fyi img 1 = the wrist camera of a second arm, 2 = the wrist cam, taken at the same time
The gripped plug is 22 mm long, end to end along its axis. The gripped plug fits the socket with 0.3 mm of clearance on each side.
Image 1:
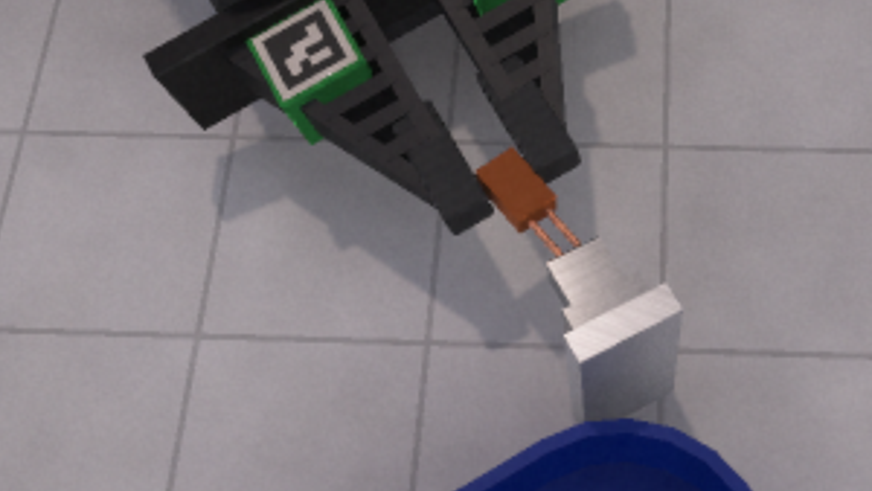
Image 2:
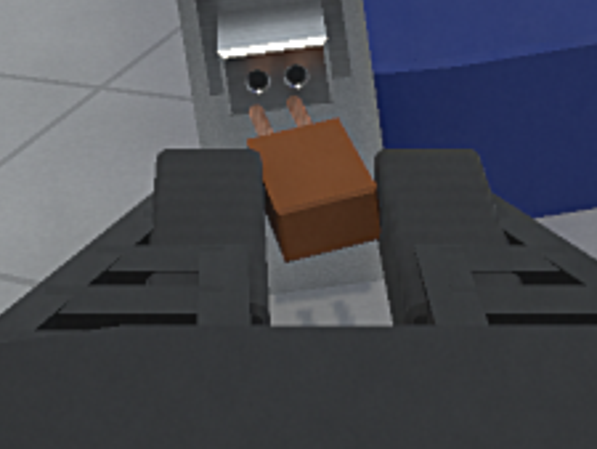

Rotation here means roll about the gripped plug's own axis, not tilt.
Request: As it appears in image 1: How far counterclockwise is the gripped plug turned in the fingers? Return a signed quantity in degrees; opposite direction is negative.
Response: -9.8
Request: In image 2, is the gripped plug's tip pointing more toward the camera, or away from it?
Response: Away
